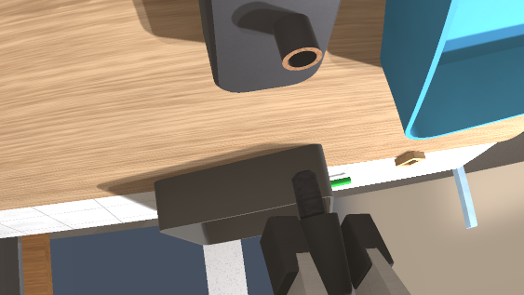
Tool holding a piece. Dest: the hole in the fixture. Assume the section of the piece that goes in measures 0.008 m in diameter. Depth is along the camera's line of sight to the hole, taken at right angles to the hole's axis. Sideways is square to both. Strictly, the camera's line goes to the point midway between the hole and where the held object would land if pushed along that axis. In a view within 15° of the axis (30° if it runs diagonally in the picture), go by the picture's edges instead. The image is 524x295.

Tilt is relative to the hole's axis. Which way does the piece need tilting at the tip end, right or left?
Right
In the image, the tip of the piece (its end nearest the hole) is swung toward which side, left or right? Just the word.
left
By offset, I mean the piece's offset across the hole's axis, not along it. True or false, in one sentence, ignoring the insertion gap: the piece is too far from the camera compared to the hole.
True, it is too far from the camera.
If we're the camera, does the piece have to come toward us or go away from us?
toward us
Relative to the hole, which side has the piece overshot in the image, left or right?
Left
